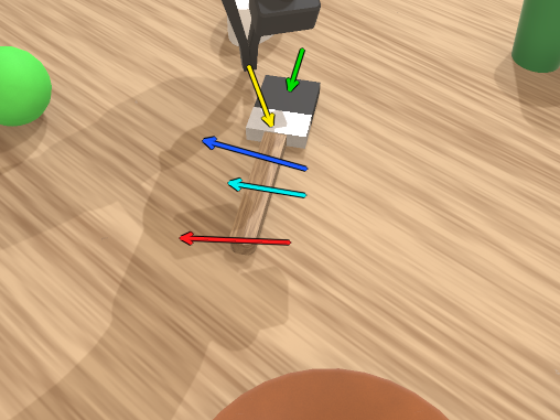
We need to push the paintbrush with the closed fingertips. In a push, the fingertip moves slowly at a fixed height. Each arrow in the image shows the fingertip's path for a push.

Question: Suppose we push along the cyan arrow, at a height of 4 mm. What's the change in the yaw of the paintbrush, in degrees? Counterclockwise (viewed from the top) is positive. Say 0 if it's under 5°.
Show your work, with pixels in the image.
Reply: The push goes from (304, 195) to (230, 183).
In the image, it goes mostly left.
The center of mass is at (275, 139).
The push's line passes below the center of mass.
Pushing left, below the center of mass, turns it clockwise.
Answer: -24
